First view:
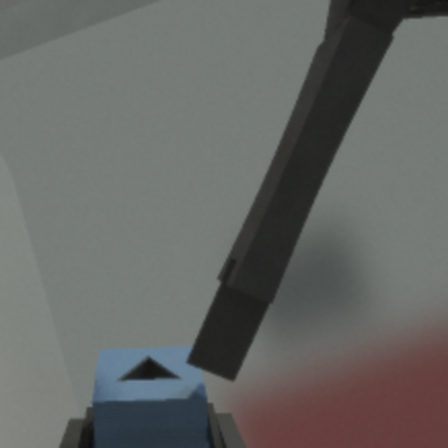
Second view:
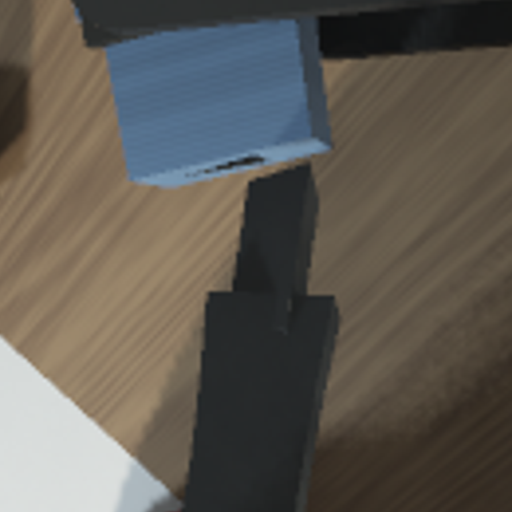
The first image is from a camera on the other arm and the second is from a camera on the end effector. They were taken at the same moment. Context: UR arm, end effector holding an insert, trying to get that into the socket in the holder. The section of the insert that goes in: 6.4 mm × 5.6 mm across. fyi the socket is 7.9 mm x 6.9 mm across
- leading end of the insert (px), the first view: [207, 369]
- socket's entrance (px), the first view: [148, 371]
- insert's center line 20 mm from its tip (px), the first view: [276, 214]
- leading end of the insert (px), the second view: [292, 180]
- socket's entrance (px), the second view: [235, 164]
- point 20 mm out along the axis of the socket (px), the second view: [270, 392]
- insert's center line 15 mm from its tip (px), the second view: [266, 360]
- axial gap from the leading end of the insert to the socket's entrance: 2.9 mm
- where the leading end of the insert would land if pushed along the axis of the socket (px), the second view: [287, 142]
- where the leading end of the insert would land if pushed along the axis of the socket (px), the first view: [207, 390]

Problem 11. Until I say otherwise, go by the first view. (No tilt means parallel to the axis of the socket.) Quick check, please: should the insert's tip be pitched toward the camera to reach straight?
No

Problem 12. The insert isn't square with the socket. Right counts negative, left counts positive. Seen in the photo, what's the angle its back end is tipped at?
-24°

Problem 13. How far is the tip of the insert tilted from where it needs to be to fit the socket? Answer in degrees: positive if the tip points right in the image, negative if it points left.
-24°

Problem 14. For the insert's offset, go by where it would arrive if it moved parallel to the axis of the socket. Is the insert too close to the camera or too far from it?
Too close

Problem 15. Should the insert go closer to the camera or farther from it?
Farther

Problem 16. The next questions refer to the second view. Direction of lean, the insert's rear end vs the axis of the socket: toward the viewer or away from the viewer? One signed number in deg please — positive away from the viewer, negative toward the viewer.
-23

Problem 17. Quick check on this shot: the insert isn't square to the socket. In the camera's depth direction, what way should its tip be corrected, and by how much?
Toward the camera, 23°

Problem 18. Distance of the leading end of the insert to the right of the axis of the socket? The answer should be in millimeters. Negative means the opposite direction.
4.6

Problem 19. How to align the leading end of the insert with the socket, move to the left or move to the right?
left
